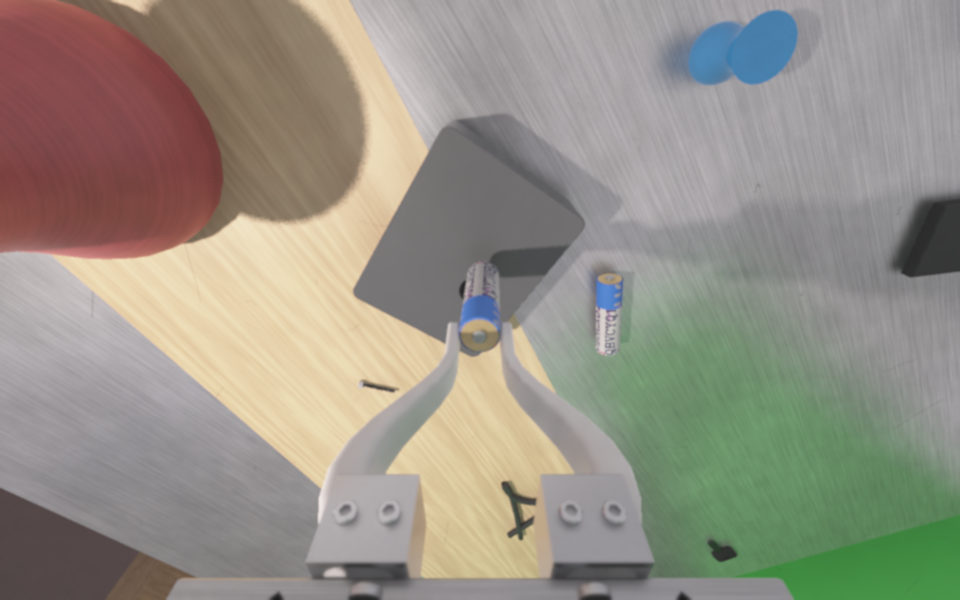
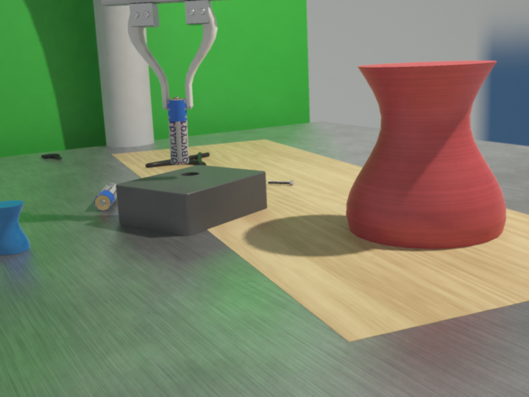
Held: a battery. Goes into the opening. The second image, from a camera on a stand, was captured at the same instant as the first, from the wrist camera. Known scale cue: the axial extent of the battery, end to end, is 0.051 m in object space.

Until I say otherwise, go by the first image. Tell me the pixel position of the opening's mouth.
(473, 291)
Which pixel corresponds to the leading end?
(483, 275)
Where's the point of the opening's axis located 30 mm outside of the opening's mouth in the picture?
(473, 324)
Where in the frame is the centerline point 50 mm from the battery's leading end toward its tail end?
(479, 335)
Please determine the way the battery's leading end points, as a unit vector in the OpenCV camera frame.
[0.03, -0.46, 0.89]
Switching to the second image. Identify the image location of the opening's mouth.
(190, 174)
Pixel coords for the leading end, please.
(179, 162)
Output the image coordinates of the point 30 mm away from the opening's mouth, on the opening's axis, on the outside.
(187, 137)
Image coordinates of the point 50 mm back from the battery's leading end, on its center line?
(176, 98)
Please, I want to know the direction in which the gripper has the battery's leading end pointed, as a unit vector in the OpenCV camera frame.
[0.01, 0.96, 0.26]
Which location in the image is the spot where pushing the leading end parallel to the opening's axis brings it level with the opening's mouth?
(181, 177)
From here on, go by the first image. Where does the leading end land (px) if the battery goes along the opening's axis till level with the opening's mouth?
(482, 264)
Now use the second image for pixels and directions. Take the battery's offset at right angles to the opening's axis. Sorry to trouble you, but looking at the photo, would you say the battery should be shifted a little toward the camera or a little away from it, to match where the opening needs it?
away
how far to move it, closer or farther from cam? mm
farther, 13 mm
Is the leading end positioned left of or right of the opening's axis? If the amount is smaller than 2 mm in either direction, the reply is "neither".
left
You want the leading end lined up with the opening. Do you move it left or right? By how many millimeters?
right, 7 mm
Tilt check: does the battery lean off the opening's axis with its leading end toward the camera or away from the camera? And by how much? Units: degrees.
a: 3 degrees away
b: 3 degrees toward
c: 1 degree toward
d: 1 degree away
a
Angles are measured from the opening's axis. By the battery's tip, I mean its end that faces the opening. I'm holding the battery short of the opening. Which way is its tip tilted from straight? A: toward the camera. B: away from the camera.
B
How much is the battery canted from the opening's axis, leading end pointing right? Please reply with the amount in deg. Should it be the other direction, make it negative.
-1
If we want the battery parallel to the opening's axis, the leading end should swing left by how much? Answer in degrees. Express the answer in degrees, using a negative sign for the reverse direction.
-1
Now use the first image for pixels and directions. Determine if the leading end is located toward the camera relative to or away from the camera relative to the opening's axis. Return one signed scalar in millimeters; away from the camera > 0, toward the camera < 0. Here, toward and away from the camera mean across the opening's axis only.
-15
